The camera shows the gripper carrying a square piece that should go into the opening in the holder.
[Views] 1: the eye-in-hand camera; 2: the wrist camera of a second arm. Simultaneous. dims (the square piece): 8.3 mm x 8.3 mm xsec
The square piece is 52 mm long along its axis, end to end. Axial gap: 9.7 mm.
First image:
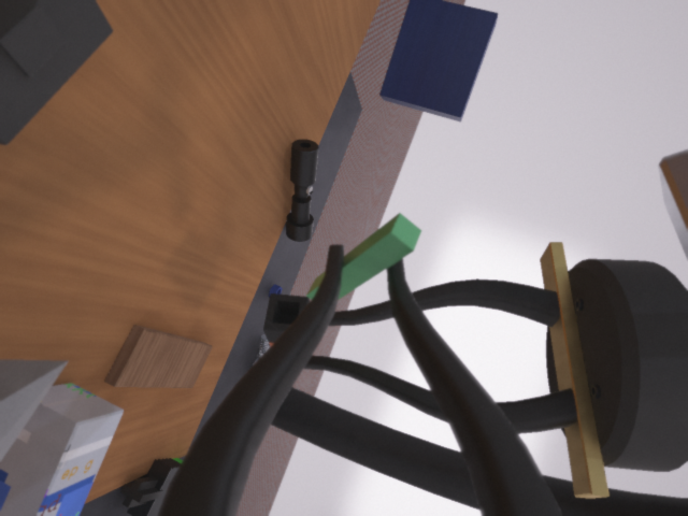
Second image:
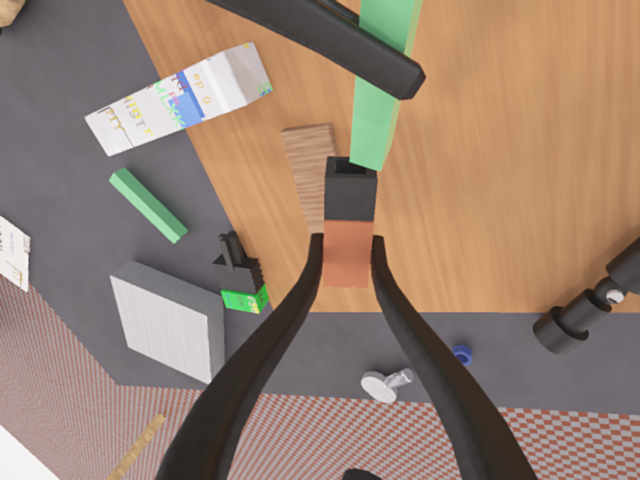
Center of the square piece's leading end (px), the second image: [370, 154]
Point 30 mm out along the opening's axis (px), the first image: [275, 275]

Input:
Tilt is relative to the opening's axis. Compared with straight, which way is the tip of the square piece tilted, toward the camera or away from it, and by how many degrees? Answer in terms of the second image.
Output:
Away from the camera, 30°

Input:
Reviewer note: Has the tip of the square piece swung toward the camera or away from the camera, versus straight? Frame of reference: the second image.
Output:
The tip has swung 30° away from the camera.

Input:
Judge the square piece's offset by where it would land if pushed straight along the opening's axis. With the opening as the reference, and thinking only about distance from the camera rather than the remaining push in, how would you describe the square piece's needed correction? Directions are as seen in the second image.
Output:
Further from the camera

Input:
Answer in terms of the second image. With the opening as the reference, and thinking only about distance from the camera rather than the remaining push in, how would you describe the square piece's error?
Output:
Closer to the camera than the target

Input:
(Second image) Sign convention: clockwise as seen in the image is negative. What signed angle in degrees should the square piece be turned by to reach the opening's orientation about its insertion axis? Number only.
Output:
19

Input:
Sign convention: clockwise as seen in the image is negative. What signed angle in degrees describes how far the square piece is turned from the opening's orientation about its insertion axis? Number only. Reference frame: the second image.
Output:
-19
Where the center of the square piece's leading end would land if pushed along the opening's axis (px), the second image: [367, 187]
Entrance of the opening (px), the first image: [286, 312]

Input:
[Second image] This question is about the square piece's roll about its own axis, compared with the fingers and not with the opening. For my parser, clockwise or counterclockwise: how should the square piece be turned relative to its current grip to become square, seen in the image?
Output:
counterclockwise

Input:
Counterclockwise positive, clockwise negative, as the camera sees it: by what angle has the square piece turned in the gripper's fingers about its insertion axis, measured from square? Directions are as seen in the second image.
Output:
-22°
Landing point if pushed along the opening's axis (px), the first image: [320, 304]
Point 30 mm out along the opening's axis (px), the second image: [356, 58]
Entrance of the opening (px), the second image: [351, 166]
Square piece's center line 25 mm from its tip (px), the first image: [355, 267]
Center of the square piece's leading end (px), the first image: [319, 293]

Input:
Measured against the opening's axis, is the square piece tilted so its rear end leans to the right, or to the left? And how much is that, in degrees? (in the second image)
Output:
1 deg right
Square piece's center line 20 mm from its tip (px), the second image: [378, 98]
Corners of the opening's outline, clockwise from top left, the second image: [336, 159], [366, 160], [367, 174], [335, 173]

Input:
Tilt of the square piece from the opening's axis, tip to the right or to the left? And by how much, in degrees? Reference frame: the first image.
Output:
29 deg left

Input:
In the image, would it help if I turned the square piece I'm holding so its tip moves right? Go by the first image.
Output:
Yes
